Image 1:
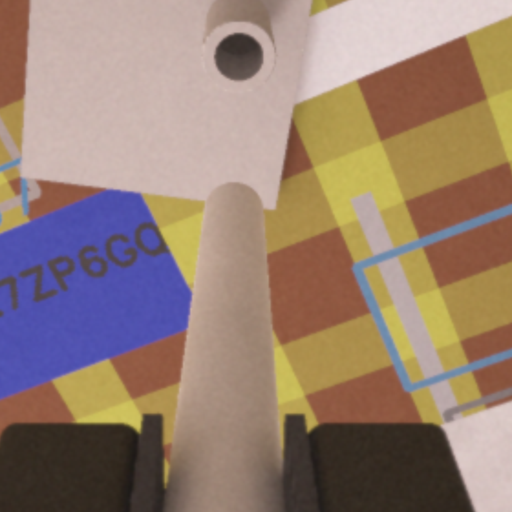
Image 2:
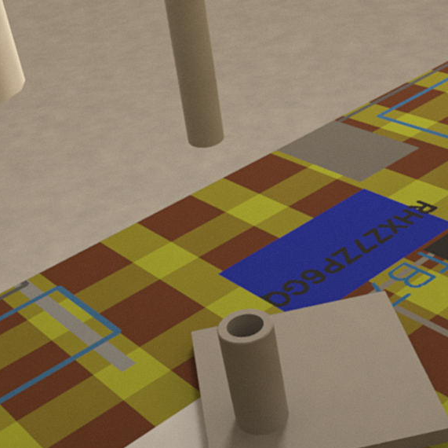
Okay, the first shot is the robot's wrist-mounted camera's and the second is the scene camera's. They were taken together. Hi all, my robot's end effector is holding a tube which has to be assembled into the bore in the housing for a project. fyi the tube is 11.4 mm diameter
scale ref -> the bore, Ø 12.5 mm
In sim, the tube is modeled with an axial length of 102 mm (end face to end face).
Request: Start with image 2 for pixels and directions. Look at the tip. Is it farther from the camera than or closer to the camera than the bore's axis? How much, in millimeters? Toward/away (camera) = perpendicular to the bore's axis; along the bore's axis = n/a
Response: farther, 14.7 mm
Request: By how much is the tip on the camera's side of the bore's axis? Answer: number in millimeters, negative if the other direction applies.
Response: -14.7
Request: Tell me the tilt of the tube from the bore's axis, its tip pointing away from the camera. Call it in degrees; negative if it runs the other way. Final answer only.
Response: 6
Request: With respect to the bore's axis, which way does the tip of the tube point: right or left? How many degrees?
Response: left, 2 deg
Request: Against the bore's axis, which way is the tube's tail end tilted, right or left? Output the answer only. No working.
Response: right
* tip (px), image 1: x=233, y=210
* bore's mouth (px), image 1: x=239, y=57
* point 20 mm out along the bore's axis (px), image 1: x=239, y=78
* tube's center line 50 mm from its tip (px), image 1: x=230, y=319
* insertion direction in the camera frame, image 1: [0.01, -0.37, 0.93]
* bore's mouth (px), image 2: x=245, y=325
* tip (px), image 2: x=206, y=138
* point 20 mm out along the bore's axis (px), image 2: x=235, y=275
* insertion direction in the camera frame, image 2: [0.15, 0.85, 0.50]
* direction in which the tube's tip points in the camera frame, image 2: [0.11, 0.80, 0.59]
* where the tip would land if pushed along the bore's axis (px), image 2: x=237, y=300
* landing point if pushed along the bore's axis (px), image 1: x=232, y=112
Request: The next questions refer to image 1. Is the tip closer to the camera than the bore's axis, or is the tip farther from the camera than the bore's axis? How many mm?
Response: farther, 14.6 mm
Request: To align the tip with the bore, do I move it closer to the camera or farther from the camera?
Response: closer
